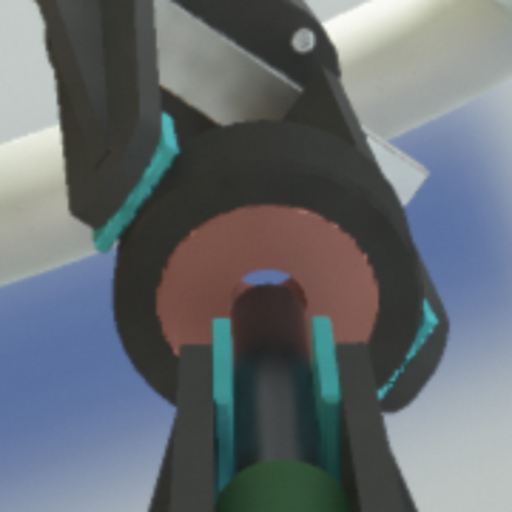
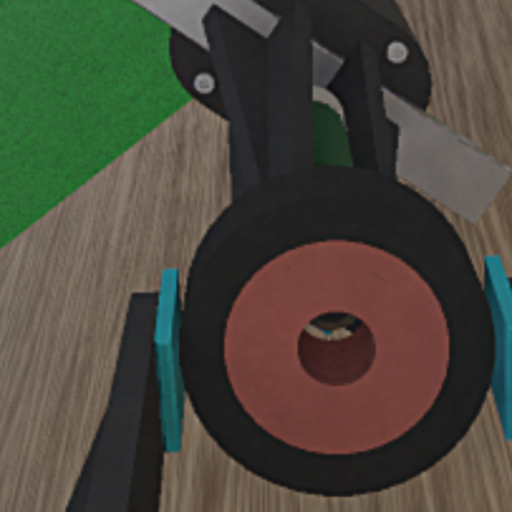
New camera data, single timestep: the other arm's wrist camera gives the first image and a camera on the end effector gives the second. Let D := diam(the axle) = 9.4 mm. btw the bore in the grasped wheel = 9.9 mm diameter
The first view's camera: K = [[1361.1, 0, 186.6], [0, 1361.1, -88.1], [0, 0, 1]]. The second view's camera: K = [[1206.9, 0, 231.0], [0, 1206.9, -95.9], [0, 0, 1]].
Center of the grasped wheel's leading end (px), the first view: (267, 304)
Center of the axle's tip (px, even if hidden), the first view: (267, 307)
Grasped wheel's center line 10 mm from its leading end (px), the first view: (264, 262)
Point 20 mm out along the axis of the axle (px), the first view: (261, 227)
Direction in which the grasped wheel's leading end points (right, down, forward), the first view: [-0.01, 0.28, -0.96]
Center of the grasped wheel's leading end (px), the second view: (330, 305)
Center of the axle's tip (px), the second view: (330, 304)
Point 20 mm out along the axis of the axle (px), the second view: (339, 380)
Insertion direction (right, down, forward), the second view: [0.03, -0.12, 0.99]
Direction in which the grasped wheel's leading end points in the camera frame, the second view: [0.02, -0.12, 0.99]
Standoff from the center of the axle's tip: 0.5 mm
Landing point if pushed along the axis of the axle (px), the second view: (330, 303)
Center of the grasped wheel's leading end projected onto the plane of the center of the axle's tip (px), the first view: (268, 306)
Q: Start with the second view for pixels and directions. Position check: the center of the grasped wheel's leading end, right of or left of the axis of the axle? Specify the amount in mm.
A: 0.0 mm
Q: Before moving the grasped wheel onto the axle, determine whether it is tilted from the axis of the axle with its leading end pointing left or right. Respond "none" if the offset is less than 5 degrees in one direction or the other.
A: none
